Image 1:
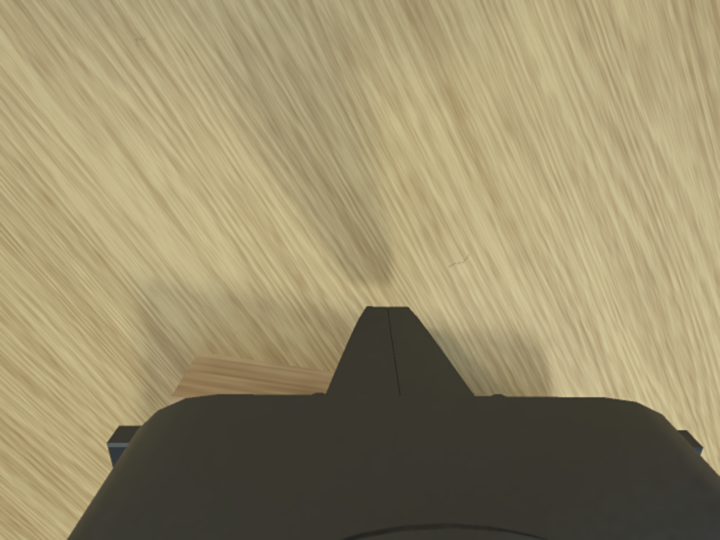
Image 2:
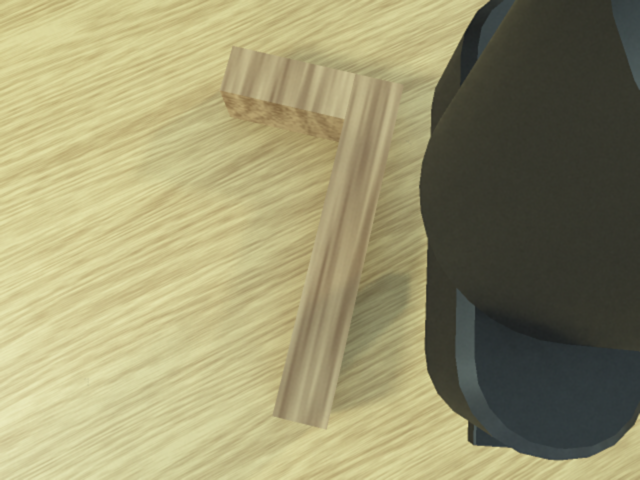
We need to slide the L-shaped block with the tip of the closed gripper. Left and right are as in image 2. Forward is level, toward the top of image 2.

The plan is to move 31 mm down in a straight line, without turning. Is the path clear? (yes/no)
no
